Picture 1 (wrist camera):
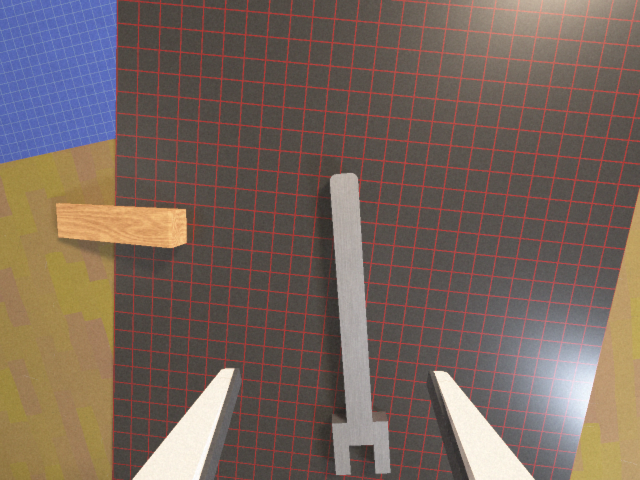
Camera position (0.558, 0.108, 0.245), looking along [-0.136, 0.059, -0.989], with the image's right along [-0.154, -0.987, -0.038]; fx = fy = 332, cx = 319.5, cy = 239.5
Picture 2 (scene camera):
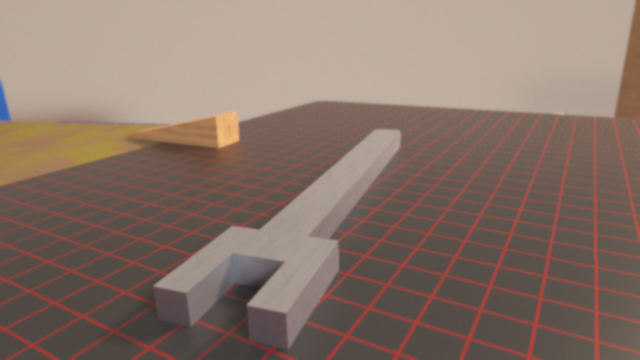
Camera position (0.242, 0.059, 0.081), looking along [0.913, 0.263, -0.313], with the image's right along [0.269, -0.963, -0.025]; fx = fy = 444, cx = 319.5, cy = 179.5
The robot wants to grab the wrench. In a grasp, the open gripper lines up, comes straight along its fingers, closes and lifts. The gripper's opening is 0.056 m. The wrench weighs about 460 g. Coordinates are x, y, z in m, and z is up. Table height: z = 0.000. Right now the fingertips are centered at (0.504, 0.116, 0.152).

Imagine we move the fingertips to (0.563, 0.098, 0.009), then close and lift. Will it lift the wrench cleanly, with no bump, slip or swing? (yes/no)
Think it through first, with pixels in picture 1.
Open fingertips: (306, 182) and (386, 181)
Their height above the table: 0.009 m
Way in: clear.
The fingers overlap it by 0.004 m from their tips.
Width at the pads: 0.018 m
Once gripped, the pads press on it head-on.
Weight: about 460 g
Center of mass: (354, 344)
That's more twist than the pads can resist.
Answer: no

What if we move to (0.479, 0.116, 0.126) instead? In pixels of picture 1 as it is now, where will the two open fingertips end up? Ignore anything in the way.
(270, 396) and (415, 398)

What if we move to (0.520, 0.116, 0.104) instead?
(263, 281) and (392, 281)

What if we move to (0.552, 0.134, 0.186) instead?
(50, 246) and (351, 246)
